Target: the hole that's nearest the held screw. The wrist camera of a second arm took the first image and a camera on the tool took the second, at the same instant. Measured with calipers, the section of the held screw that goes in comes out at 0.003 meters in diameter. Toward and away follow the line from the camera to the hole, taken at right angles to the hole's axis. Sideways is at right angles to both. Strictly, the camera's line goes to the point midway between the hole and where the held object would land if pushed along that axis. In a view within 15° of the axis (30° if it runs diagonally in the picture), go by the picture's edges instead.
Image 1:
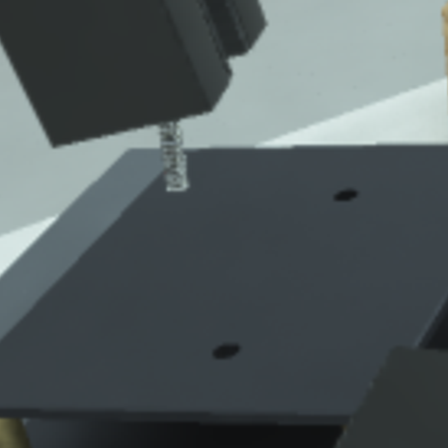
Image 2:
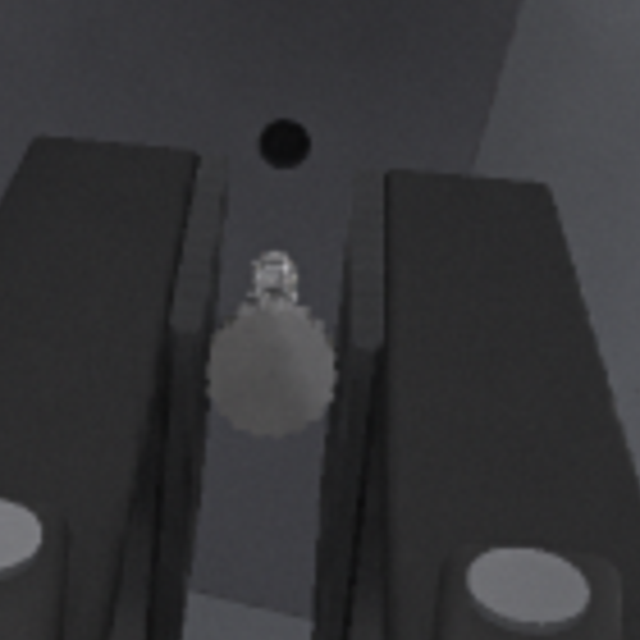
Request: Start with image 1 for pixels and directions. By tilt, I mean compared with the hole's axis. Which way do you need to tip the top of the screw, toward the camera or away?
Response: away
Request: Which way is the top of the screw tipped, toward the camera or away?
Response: toward
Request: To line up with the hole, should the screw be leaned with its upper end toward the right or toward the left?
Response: Its upper end should be leaned toward the left.
